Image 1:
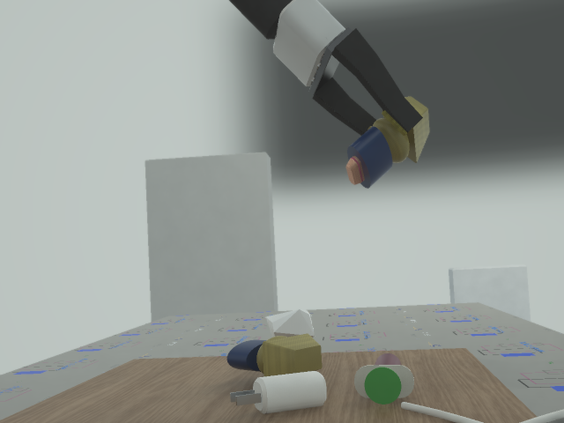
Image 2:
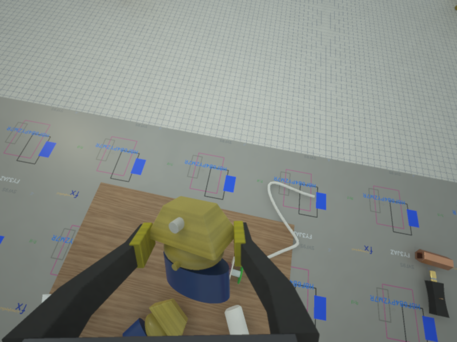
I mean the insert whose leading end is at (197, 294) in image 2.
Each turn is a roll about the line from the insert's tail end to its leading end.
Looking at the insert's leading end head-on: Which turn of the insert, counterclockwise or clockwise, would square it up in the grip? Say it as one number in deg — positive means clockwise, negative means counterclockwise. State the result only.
28
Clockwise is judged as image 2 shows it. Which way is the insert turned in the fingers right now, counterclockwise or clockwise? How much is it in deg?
Clockwise, 28°
